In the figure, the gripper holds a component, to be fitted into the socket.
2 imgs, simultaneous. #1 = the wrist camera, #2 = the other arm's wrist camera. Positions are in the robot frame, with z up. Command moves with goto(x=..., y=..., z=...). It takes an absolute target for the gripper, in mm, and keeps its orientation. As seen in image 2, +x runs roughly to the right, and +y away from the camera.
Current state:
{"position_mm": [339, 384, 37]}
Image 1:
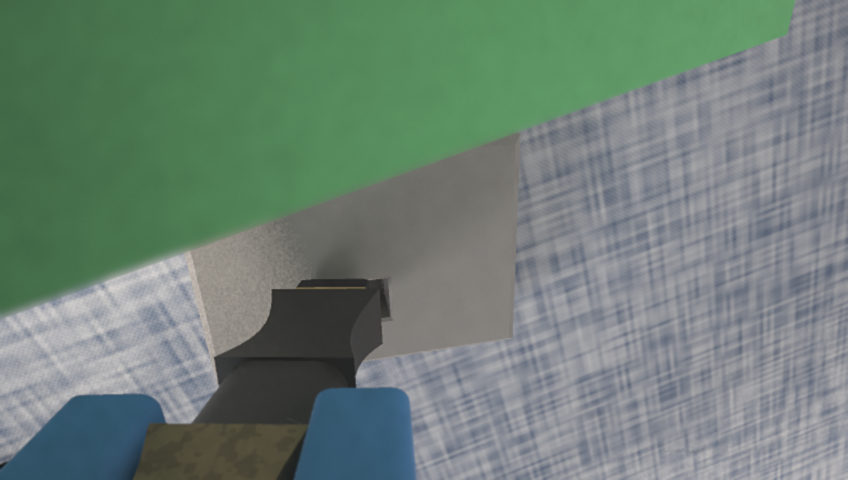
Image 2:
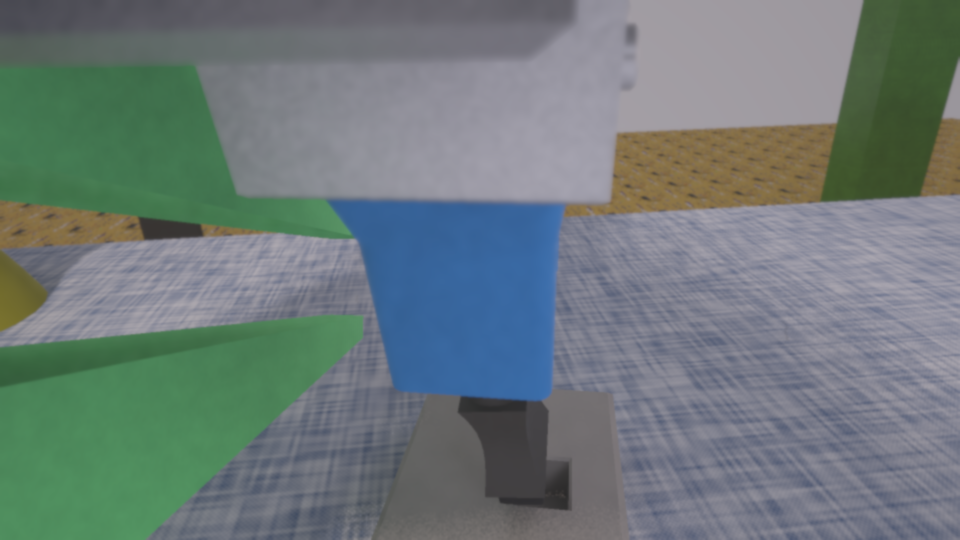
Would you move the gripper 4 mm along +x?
goto(x=343, y=384, z=37)

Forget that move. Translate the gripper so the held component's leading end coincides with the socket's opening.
goto(x=343, y=386, z=35)
